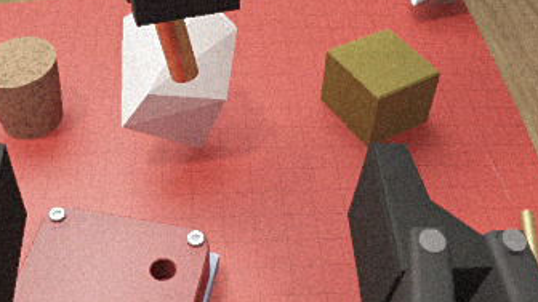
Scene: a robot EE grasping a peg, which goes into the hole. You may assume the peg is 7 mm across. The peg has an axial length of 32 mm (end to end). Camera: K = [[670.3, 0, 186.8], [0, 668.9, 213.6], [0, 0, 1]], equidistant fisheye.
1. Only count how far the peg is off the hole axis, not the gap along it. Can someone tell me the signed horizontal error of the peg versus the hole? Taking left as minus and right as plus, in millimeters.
+11.5 mm
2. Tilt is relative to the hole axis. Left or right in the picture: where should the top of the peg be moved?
Right
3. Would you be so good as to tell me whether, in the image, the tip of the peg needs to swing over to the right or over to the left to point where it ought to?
It needs to swing 10° over to the left.
